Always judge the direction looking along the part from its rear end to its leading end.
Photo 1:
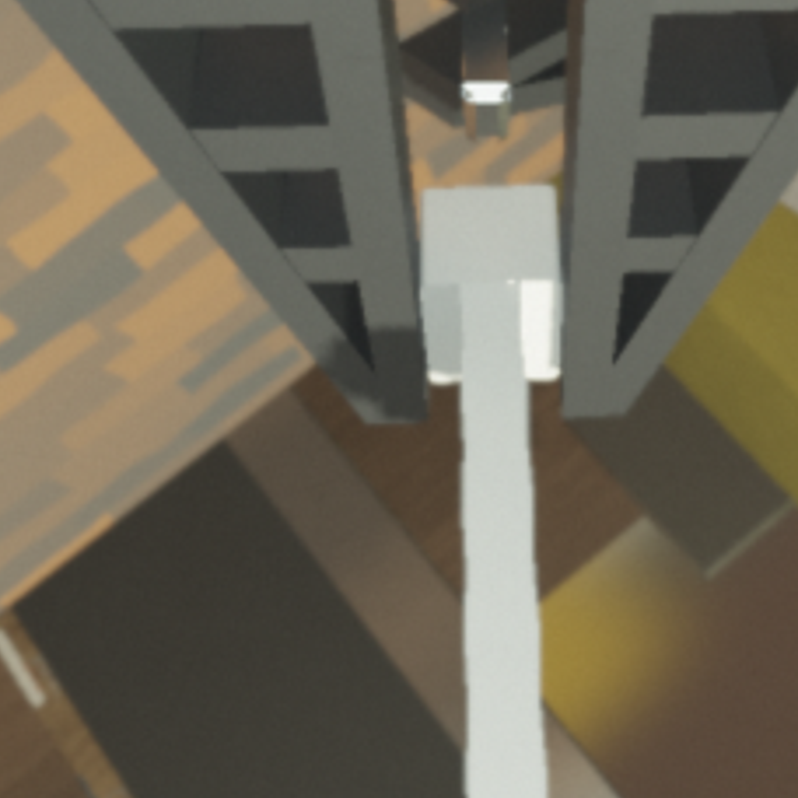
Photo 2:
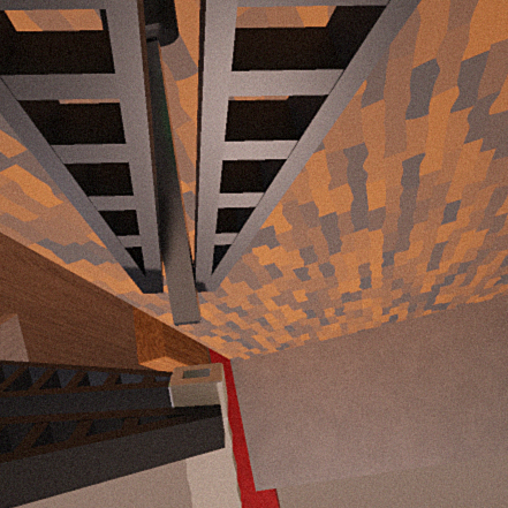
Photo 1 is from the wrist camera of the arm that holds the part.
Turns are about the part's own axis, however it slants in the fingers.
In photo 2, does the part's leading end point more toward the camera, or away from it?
Toward
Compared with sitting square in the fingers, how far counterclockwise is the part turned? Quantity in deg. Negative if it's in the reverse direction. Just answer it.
0
